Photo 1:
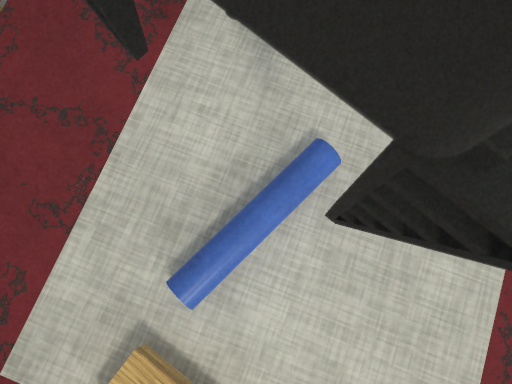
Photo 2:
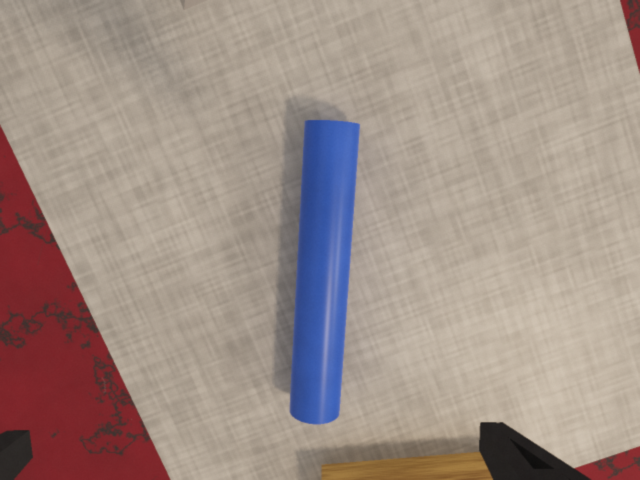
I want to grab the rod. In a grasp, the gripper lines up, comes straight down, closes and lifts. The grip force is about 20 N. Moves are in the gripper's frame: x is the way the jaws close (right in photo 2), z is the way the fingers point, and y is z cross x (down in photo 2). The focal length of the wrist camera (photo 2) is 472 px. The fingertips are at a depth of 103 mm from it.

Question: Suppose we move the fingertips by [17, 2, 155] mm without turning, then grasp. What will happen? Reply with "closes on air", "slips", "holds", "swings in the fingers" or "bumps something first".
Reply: holds

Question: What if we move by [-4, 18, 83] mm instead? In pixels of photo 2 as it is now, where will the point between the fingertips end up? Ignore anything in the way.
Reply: [275, 361]

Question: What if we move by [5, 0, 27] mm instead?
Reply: [287, 383]
